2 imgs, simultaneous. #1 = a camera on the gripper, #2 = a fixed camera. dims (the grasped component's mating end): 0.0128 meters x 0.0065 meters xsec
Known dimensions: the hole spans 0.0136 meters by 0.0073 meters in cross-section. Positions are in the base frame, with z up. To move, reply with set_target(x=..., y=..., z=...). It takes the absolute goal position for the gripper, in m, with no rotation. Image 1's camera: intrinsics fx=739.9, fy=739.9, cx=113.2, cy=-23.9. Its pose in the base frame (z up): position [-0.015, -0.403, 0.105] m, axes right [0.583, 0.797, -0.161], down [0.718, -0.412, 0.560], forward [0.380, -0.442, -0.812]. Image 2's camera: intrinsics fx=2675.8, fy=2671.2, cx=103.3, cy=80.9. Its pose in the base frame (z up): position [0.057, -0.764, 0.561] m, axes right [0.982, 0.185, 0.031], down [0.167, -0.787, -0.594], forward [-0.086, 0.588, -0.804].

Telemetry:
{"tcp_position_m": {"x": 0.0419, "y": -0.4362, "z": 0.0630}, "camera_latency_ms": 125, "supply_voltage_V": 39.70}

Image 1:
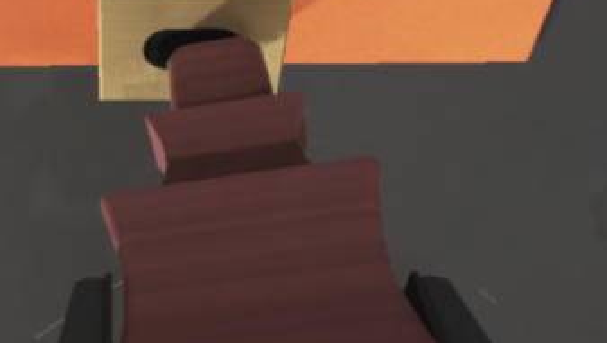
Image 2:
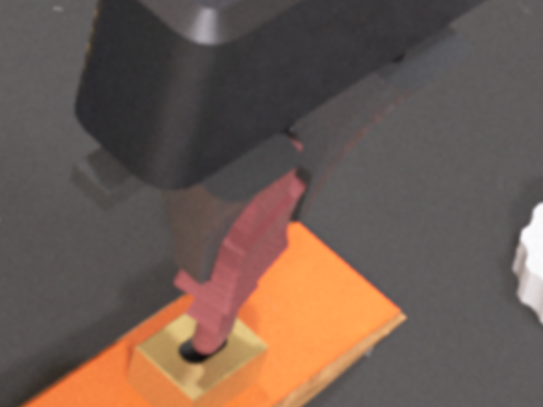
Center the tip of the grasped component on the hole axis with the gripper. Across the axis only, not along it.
set_target(x=0.0403, y=-0.4384, z=0.0635)

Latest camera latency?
125 ms

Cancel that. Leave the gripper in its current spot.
set_target(x=0.0419, y=-0.4362, z=0.0630)
